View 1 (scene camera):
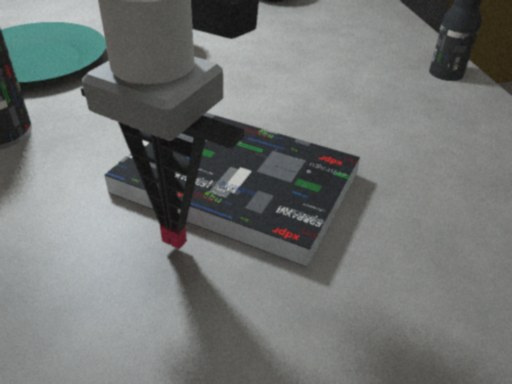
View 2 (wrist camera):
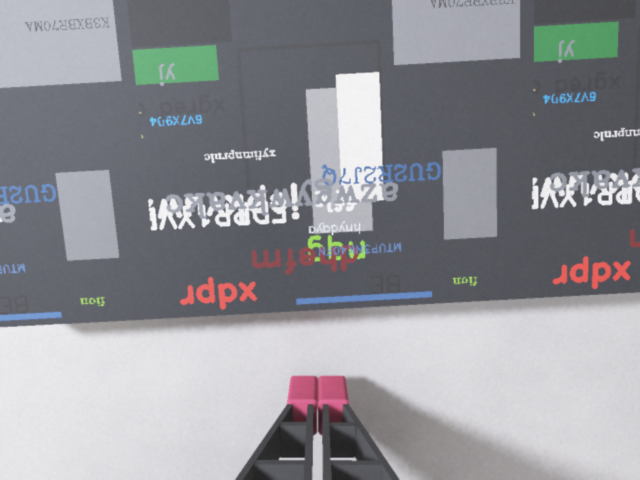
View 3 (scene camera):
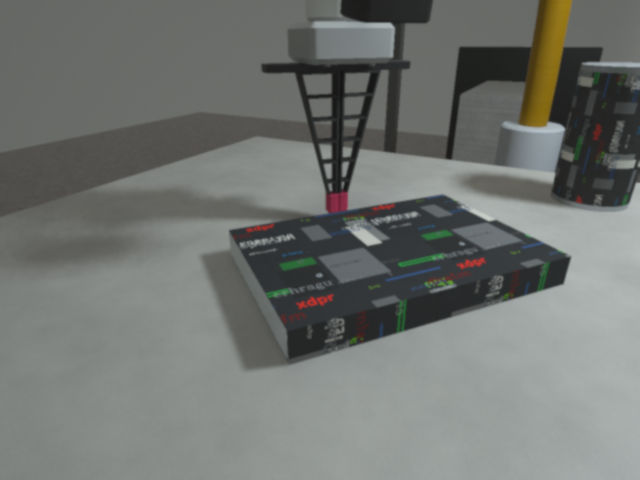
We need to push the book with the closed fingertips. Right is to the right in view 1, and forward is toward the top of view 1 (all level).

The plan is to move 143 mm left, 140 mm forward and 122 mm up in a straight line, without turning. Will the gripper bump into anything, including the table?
No.
